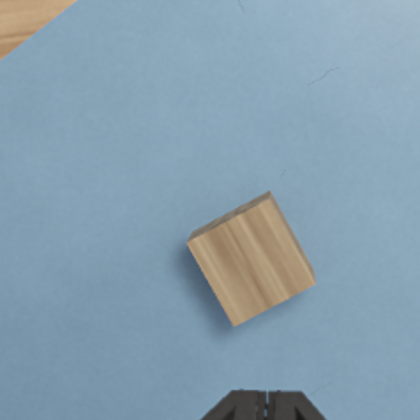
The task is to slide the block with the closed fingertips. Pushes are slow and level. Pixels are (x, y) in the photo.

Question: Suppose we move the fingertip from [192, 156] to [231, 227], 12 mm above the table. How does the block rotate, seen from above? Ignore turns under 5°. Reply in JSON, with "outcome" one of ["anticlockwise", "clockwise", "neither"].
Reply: {"outcome": "neither"}
